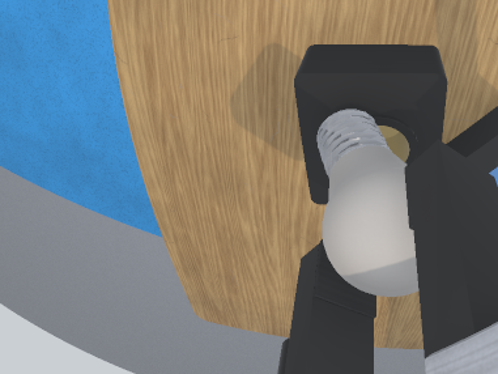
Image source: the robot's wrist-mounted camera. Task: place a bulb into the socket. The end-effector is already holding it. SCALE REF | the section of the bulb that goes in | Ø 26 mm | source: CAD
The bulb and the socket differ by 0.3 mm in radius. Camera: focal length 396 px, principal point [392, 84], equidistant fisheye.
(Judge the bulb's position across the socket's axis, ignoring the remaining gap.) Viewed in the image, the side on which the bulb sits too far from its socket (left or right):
Left
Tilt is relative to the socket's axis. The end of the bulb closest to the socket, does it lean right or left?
It leans left.
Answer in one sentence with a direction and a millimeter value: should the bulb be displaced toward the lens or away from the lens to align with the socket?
It should be displaced 10.2 mm away from the lens.
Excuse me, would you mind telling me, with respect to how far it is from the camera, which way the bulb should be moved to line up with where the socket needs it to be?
Farther from the camera
